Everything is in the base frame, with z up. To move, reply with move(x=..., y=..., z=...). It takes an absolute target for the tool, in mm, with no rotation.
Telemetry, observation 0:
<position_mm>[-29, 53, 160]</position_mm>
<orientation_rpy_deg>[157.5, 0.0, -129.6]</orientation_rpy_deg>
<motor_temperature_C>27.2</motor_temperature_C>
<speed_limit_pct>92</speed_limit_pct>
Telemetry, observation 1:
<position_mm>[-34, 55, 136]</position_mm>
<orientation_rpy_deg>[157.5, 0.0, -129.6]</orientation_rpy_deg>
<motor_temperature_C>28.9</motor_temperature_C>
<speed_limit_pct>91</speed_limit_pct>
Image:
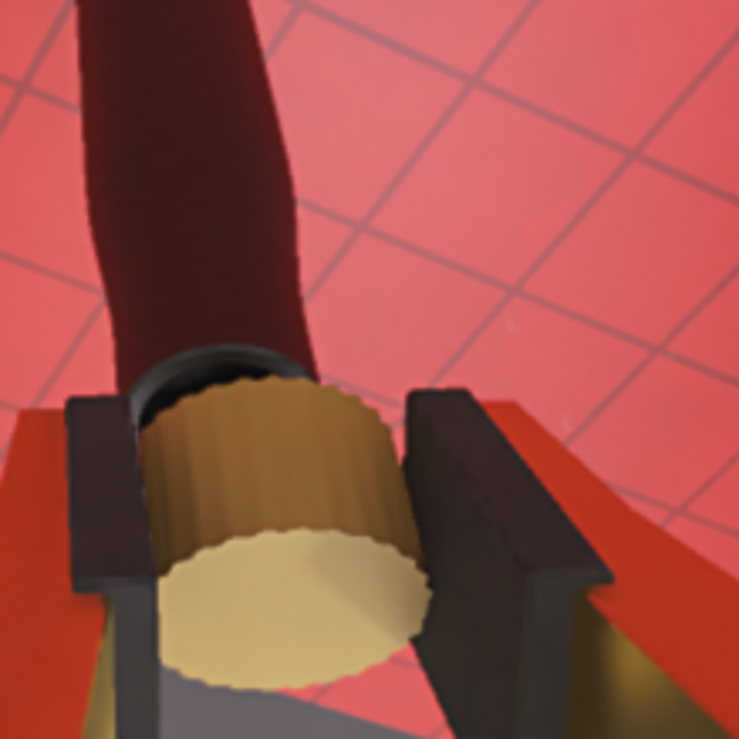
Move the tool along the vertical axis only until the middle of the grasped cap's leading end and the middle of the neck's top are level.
move(x=-34, y=55, z=125)
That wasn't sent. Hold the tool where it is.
move(x=-34, y=55, z=136)
